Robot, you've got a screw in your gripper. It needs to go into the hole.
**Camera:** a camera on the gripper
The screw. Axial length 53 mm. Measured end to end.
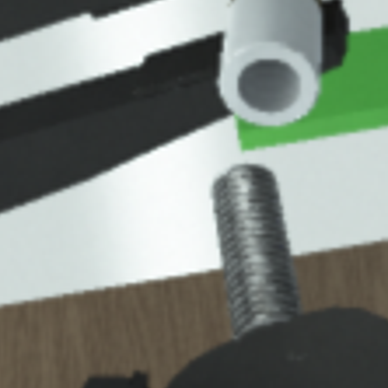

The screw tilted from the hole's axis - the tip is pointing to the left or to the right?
Left
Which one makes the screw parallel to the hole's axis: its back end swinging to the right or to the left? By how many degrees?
11° left
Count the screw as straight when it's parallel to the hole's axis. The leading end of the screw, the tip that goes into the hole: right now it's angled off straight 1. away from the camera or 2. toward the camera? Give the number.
2
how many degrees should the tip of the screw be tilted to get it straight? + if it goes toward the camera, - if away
-8°
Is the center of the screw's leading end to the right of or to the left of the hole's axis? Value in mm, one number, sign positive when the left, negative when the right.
2.6
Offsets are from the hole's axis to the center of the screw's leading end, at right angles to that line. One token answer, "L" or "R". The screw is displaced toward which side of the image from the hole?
L
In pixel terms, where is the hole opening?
(269, 86)
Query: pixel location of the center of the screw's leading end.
(243, 185)
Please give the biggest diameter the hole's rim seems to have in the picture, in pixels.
65
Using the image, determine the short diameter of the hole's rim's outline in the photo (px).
54
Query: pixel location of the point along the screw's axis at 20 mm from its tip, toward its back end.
(262, 293)
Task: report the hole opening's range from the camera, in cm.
21.4 cm
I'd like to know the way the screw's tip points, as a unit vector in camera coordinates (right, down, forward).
[-0.12, -0.69, 0.72]
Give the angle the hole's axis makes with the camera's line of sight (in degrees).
34
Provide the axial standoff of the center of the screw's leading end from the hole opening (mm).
27.1
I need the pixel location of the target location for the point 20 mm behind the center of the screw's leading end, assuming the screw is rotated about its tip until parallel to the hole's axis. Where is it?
(234, 278)
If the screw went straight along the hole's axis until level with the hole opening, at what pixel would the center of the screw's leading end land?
(253, 82)
